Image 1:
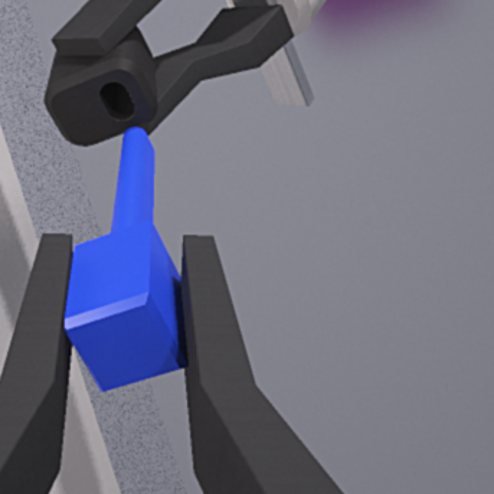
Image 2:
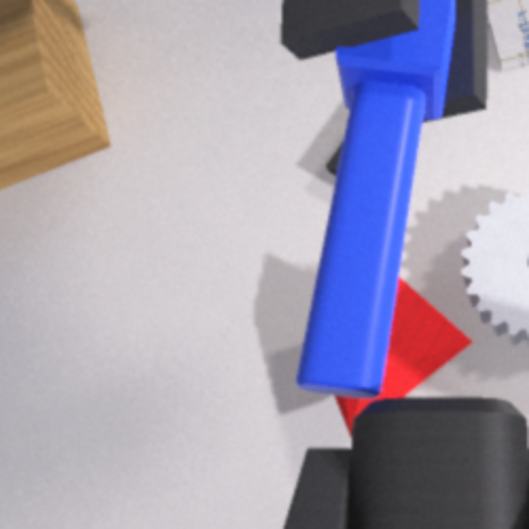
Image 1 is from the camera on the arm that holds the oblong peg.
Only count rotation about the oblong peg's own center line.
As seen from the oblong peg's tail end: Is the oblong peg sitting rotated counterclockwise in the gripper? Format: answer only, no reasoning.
Yes

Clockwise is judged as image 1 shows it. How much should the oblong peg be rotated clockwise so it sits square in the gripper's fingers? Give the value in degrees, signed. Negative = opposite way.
25
